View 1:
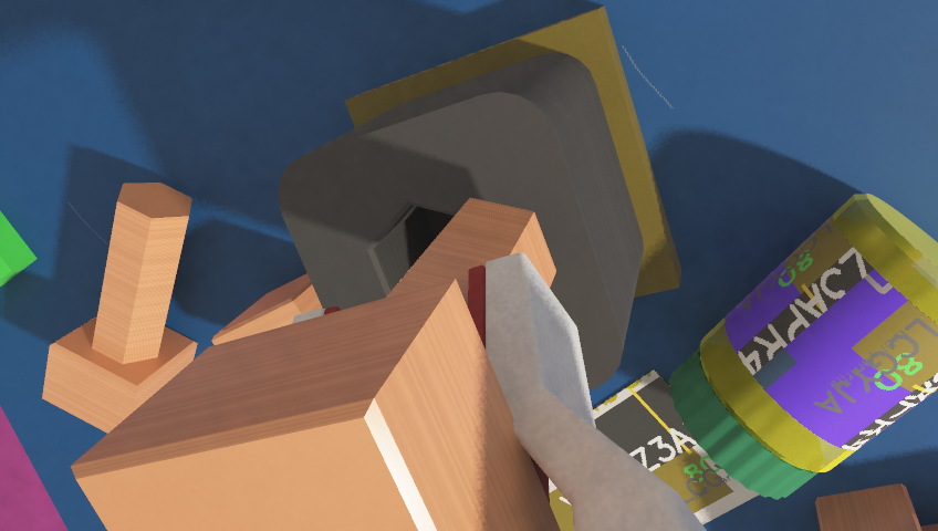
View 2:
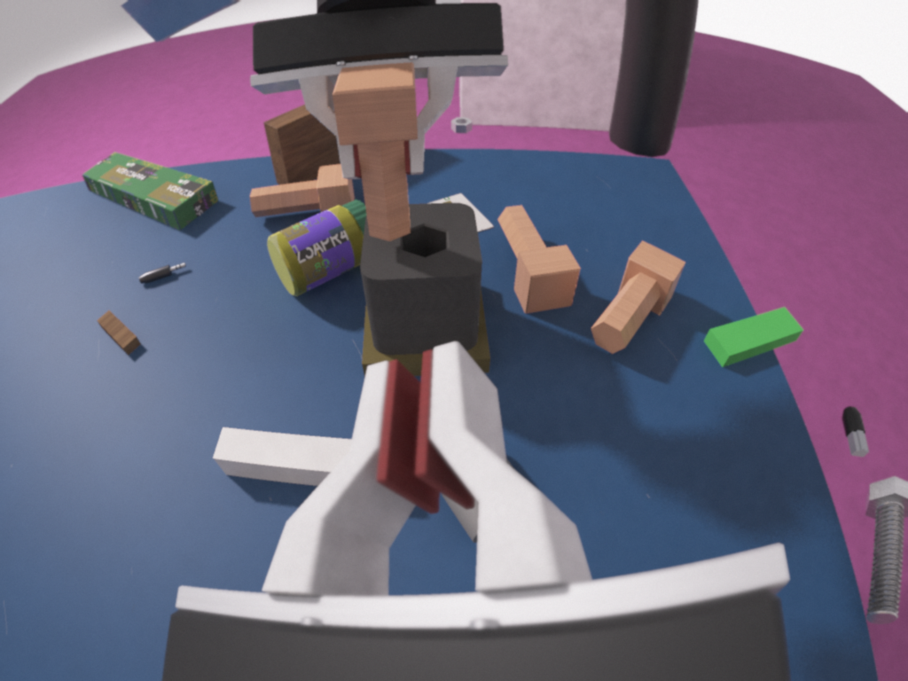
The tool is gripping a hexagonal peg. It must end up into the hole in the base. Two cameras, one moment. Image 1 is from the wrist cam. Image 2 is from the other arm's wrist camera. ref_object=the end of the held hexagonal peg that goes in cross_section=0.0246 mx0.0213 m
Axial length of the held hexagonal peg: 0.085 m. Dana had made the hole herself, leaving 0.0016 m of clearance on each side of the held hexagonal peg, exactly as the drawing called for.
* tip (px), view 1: (493, 256)
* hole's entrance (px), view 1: (433, 267)
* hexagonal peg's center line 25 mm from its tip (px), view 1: (458, 313)
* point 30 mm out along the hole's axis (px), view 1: (380, 329)
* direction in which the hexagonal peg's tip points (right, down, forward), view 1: [0.25, -0.38, 0.89]
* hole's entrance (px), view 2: (424, 239)
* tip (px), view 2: (390, 227)
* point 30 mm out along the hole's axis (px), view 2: (422, 194)
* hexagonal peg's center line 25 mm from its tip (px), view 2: (385, 187)
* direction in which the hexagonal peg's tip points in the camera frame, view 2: [0.00, 0.66, 0.75]
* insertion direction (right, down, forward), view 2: [-0.01, 0.65, 0.76]
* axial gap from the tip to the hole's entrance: 11.4 mm
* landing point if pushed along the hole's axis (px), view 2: (391, 244)
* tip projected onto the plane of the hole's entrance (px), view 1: (507, 236)
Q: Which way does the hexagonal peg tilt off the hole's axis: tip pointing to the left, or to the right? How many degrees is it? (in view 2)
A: 0.6 deg right
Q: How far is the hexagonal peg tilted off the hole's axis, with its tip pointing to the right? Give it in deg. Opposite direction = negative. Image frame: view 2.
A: +0.6
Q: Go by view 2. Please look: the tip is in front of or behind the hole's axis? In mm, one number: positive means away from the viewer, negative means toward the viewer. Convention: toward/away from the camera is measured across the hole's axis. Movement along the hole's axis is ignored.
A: -1.6
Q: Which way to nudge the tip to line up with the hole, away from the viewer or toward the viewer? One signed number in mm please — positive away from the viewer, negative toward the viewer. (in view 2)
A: +1.6
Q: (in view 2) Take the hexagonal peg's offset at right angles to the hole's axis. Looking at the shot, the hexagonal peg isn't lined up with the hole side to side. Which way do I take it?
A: Right
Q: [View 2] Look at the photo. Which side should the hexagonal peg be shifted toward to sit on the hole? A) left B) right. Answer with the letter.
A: B
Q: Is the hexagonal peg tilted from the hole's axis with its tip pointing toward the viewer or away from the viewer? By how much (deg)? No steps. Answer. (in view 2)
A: 1.0 deg toward
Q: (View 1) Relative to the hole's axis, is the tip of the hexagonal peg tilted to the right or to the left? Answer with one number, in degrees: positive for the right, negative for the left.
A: -1.0
